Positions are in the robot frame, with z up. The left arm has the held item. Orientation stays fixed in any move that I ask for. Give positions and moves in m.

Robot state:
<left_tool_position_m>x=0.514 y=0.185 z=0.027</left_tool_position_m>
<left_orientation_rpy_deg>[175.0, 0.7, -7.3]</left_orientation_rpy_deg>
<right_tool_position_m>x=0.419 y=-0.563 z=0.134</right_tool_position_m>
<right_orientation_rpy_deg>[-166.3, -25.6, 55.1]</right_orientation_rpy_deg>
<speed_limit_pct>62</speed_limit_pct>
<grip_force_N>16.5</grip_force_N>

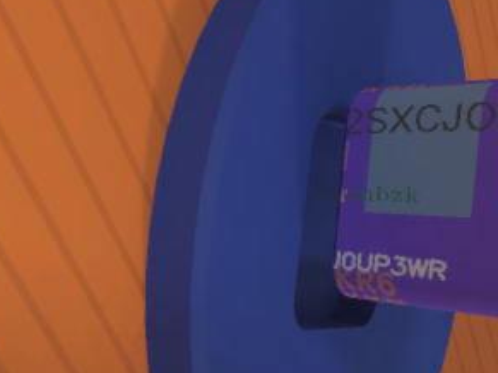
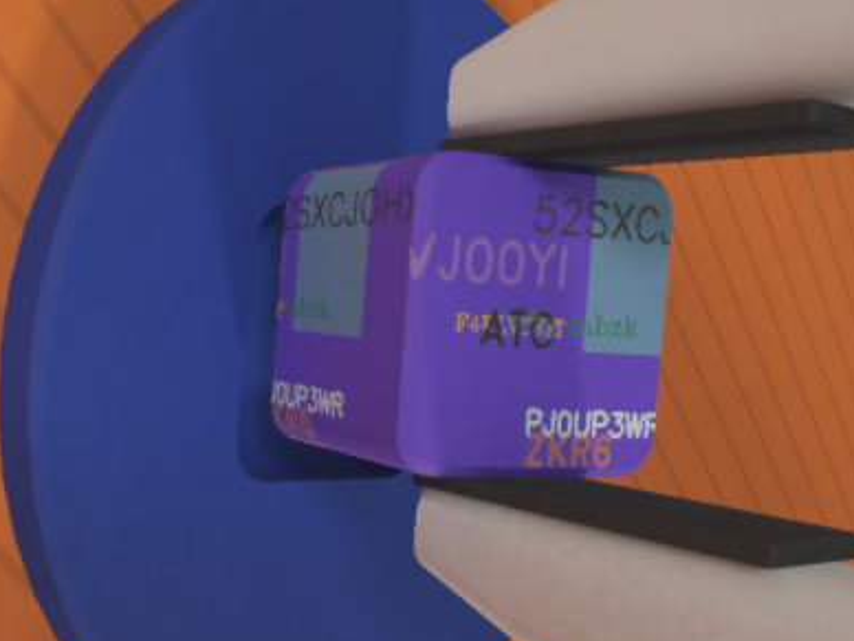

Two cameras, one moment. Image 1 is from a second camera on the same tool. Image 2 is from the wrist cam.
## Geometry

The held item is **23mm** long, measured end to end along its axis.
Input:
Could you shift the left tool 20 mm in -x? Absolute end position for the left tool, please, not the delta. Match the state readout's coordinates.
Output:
x=0.494 y=0.185 z=0.027
